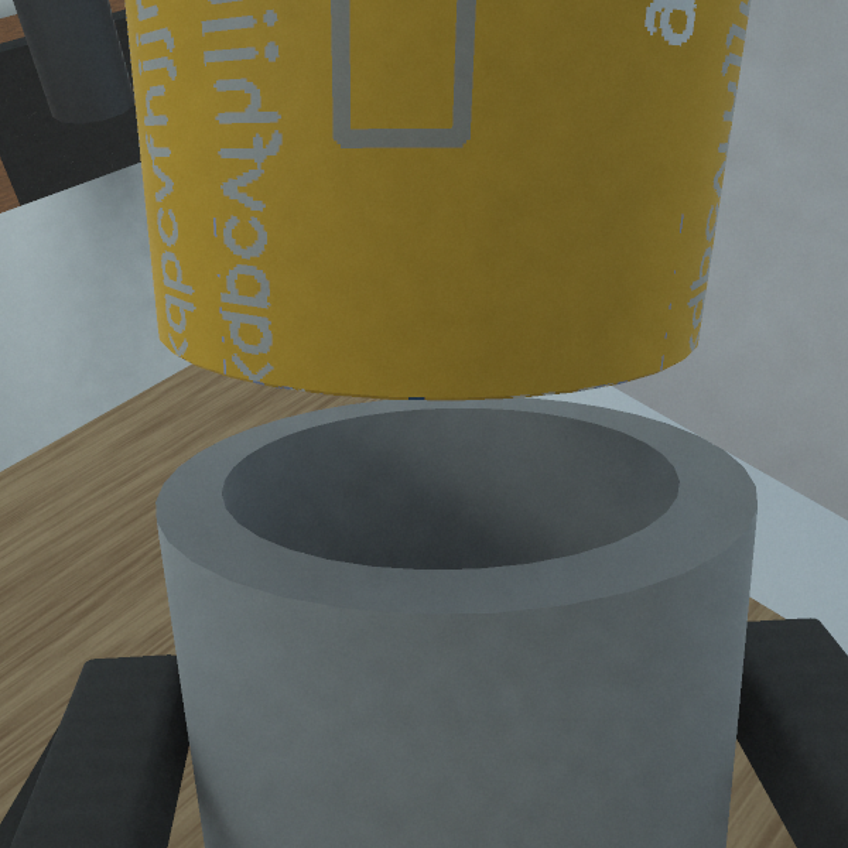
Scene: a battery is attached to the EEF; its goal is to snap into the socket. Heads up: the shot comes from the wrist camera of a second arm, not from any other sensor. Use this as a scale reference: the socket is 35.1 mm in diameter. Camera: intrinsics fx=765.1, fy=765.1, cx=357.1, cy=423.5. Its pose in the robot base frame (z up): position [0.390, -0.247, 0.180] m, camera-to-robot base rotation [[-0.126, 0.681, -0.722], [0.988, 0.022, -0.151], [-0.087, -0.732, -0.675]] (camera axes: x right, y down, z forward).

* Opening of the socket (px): (442, 467)
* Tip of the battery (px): (421, 321)
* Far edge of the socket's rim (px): (439, 408)
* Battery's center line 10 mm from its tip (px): (425, 157)
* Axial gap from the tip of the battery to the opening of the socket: 13.2 mm
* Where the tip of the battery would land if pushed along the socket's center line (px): (428, 511)
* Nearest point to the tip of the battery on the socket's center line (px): (437, 302)

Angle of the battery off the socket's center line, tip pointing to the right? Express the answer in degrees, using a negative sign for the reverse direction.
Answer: -3.5

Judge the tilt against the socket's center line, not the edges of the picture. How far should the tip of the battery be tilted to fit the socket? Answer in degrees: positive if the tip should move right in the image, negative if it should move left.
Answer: +3.5°

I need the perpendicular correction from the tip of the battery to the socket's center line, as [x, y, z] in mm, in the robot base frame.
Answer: [-8.0, 0.6, -3.9]

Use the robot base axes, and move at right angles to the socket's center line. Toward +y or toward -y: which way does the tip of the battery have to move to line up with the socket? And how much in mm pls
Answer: 0.6 mm +y

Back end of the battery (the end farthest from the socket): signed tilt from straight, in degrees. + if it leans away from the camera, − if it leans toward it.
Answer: -3.9°

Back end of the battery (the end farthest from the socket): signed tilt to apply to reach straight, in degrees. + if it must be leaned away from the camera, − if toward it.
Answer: 3.9°

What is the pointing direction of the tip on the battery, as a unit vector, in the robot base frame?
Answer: [0.38, -0.03, -0.92]

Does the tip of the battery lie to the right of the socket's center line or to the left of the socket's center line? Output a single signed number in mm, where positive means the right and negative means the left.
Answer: -1.2

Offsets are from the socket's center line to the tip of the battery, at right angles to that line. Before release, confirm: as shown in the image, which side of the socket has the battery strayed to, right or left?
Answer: Left

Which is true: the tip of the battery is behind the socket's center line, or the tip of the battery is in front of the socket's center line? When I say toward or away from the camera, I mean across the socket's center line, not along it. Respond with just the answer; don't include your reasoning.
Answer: In front

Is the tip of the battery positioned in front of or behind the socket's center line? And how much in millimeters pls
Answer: 8.8 mm in front

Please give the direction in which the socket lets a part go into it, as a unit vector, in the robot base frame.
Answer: [0.44, 0.04, -0.90]

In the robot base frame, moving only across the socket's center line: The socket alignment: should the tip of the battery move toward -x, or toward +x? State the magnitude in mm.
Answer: 8.0 mm -x
